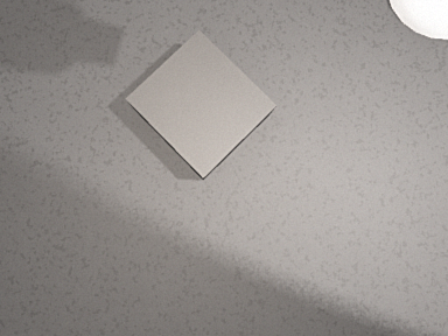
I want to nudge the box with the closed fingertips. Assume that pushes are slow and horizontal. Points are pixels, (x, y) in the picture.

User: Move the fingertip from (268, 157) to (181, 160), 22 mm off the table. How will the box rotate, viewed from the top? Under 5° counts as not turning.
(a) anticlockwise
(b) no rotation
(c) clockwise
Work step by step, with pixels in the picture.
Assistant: In the picture, it goes mostly left.
The center of mass is at (201, 107).
The push's line passes below the center of mass.
Pushing left, below the center of mass, turns it clockwise.
Answer: c
